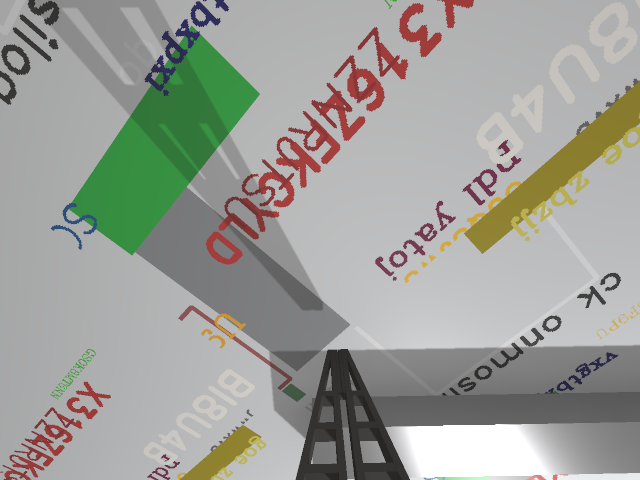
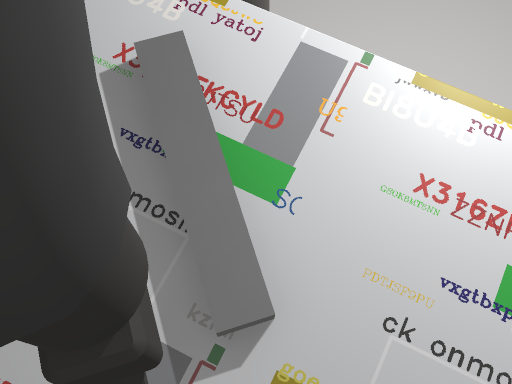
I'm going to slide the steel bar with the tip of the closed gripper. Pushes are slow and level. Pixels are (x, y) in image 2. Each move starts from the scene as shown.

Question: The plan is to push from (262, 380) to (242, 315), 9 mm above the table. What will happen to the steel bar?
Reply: It slides along with almost no turn.

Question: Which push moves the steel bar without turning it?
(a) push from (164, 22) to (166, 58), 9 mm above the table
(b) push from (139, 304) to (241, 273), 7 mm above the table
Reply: (a)

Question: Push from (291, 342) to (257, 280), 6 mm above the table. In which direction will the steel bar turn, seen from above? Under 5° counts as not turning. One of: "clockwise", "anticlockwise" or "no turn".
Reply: no turn

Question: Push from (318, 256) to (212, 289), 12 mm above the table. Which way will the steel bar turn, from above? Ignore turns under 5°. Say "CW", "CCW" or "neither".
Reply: CW

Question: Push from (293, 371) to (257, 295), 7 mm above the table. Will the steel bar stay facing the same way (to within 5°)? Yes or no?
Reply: Yes

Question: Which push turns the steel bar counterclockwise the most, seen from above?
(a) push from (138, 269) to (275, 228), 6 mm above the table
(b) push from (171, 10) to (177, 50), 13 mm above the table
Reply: (a)

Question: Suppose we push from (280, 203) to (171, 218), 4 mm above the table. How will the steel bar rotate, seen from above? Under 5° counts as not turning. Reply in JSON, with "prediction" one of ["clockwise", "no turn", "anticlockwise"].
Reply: {"prediction": "clockwise"}

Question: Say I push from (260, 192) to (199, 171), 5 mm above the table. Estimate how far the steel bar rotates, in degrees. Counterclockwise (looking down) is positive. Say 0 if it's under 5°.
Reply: 0

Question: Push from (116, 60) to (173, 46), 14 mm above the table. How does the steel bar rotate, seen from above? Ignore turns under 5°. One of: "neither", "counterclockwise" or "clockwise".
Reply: clockwise

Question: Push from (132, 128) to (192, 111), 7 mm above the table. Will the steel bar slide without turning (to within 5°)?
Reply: No

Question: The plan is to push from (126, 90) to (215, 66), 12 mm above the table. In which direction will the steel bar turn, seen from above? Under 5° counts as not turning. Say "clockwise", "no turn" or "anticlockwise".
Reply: clockwise

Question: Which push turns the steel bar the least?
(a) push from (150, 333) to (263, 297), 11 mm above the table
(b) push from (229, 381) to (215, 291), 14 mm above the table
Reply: (b)
